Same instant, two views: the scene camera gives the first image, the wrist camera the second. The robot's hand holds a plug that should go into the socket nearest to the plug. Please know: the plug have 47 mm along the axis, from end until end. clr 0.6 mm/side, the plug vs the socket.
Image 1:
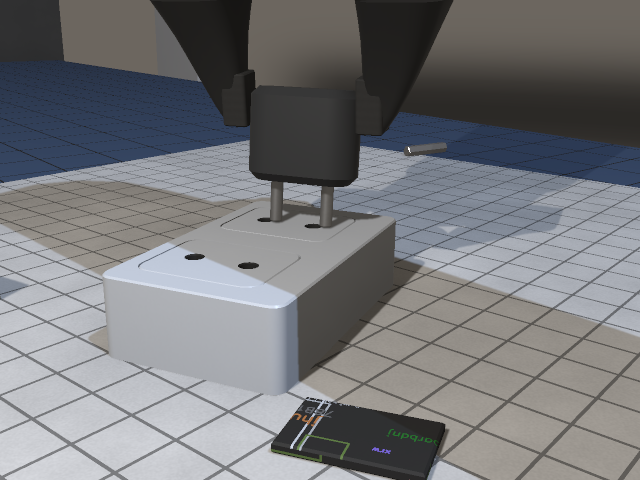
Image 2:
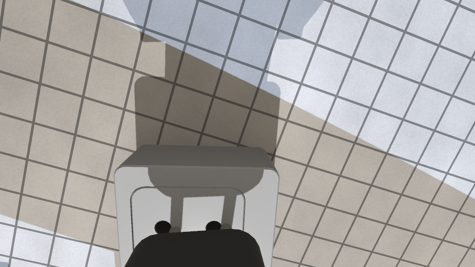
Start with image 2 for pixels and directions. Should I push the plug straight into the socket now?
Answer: No. Tilt the plug's back end 6° away from the camera, pivoting on its tip. Twist it 4° clockwise, as seen from its back end. Shift the plug 4.7 mm left. Then slide it straight in.
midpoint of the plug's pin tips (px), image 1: [300, 223]
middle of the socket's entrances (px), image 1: [289, 222]
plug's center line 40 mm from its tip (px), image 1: [305, 109]
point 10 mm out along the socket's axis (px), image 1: [289, 195]
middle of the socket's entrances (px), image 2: [188, 228]
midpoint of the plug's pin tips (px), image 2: [201, 229]
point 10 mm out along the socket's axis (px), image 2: [185, 246]
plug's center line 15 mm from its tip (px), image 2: [197, 254]
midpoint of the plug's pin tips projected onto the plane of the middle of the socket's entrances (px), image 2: [201, 229]
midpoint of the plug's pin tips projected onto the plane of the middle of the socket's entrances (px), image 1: [300, 224]

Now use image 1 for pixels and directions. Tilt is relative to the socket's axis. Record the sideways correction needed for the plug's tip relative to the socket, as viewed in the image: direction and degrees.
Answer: Right, 3°

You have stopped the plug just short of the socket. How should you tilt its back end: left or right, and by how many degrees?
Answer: Left, 3°
